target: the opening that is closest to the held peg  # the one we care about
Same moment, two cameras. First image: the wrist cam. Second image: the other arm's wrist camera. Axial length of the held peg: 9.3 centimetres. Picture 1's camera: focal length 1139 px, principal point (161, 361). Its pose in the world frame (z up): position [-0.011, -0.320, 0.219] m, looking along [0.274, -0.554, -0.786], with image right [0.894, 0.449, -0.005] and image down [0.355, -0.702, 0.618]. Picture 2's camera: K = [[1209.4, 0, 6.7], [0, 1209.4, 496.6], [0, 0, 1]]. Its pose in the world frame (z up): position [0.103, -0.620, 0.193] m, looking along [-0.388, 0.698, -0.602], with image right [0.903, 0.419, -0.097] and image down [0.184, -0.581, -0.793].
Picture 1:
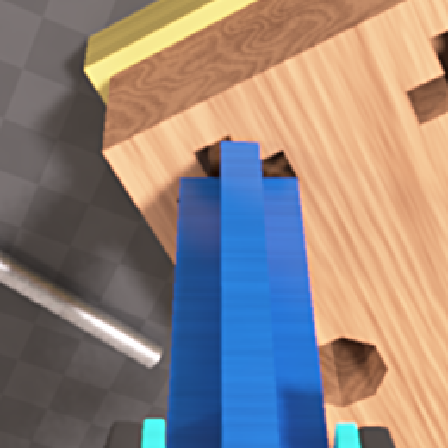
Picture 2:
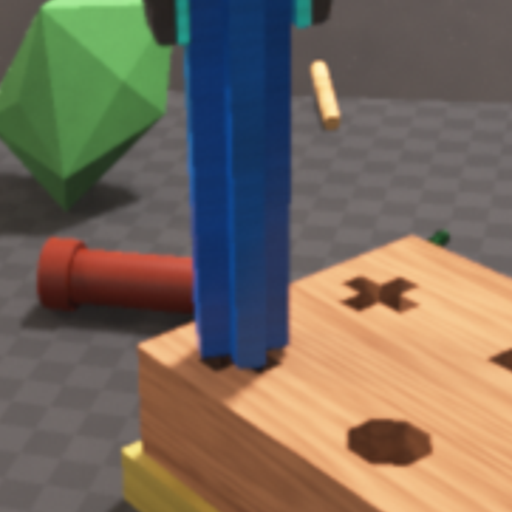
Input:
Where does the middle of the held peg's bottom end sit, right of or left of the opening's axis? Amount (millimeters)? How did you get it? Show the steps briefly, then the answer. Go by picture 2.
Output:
Tip at (242, 349), opening at (242, 351)
Gap along the axis ≈ 0.5 mm
Pushed straight in, it lands at (242, 351)
Its miss has a component of 0.2 px right
Scale that way ≈ 4.7 px/mm
Offset = 0.2 / 4.7 = 0.0 mm
Answer: 0.0 mm

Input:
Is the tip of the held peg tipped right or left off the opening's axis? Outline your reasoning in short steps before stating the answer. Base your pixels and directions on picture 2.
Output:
Tip at (242, 349)
50 mm back along its center line: (238, 122)
If it were straight, that would be at (247, 123)
The difference has a component of 9.5 px left
At about 5.32 px/mm, that's 9.5 / 5.32 = 1.8 mm
Its back end leans asin(1.8 / 50) = 2° that way, so its tip points right
Answer: Right

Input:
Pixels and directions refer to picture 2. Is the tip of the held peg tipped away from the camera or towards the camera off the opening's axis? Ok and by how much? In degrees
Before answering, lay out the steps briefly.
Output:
Tip at (242, 349)
50 mm back along its center line: (238, 122)
If it were straight, that would be at (247, 123)
The difference has a component of 0.8 px away from the camera
At about 1.92 px/mm, that's 0.8 / 1.92 = 0.4 mm
Its back end leans asin(0.4 / 50) = 0° that way
Answer: 0°

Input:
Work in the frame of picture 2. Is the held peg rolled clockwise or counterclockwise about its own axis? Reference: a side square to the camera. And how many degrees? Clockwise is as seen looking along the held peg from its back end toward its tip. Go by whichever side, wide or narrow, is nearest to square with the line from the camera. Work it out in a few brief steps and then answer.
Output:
Across its tip, its midline runs from (203, 354) to (281, 344)
Square to the camera, that would run from (203, 350) to (282, 347)
So it's rolled about 11° counterclockwise
Answer: Counterclockwise, 11°

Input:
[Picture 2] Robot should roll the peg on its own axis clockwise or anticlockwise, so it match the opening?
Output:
anticlockwise

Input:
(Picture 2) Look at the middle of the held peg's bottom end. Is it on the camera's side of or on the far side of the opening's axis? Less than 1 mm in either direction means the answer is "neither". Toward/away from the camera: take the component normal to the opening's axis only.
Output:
neither
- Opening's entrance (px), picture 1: (237, 190)
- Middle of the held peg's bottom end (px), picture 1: (238, 191)
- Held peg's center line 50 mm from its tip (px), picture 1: (244, 380)
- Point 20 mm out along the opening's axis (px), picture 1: (244, 257)
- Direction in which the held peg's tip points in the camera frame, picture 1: [0.04, -0.61, 0.80]
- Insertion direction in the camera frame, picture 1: [0.00, -0.62, 0.79]
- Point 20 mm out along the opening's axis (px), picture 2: (244, 267)
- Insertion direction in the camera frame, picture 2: [0.10, 0.79, 0.60]
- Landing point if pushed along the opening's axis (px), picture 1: (238, 190)

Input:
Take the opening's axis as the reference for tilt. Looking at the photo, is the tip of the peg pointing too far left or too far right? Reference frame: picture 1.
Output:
It's pointing too far right.
